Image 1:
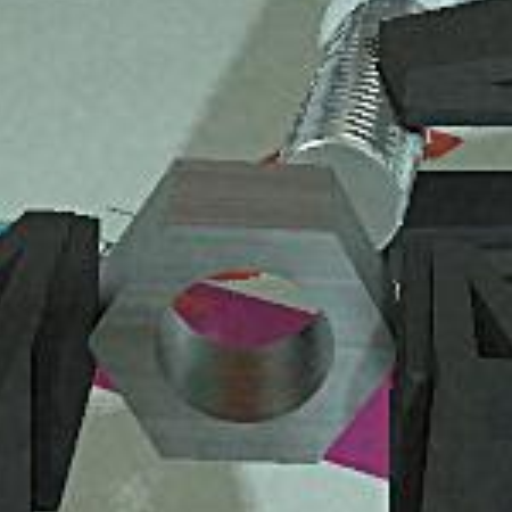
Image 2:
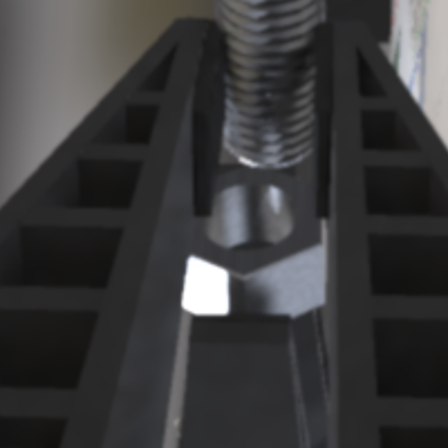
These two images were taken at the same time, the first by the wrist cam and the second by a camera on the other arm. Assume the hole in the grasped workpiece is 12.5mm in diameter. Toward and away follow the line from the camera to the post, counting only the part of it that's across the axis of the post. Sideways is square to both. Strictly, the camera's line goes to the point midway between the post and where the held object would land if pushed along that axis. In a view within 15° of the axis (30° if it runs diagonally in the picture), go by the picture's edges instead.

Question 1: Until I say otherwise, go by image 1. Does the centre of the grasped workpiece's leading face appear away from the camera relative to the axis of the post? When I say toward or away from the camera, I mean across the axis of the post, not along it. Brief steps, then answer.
Image 1: leading end at (246, 275), post at (334, 203)
Image 2: leading end at (249, 216), post at (271, 130)
Let g be the gap along the axis, d the offset away from image 1's camera, and s the offset to the right in image 1
s ≈ -4.3 mm
In image 1 it looks 7.3 mm out along the axis: 0.43 g + 0.9 d + 0.03 s = 7.3
In image 2 it looks 11.1 mm out along the axis: 0.65 g - 0.18 d + 0.74 s = 11.1
Solving: g = 21.4 mm, d = -2.0 mm
Final answer: no
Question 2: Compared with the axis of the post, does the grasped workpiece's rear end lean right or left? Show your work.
Leading end at (246, 275)
10 mm back along its center line: (244, 347)
If it were straight, that would be at (219, 337)
The difference has a component of 27.3 px right
At about 14.34 px/mm, that's 27.3 / 14.34 = 1.9 mm
Its rear end leans asin(1.9 / 10) = 11° that way, so its leading end points left
Final answer: right
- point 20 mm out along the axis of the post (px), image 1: (294, 310)
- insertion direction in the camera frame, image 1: [0.17, -0.41, 0.90]
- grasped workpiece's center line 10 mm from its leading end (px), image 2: (254, 271)
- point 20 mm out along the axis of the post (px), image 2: (272, 232)
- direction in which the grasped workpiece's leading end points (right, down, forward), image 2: [-0.04, -0.84, -0.53]
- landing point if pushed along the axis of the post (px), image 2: (246, 107)
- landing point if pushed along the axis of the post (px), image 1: (295, 164)
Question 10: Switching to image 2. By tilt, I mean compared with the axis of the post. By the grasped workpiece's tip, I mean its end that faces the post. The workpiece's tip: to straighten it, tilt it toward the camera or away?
Toward, by 11°.
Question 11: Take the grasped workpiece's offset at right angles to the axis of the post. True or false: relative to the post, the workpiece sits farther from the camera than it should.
True
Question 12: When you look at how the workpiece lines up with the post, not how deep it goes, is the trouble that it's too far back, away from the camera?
Yes
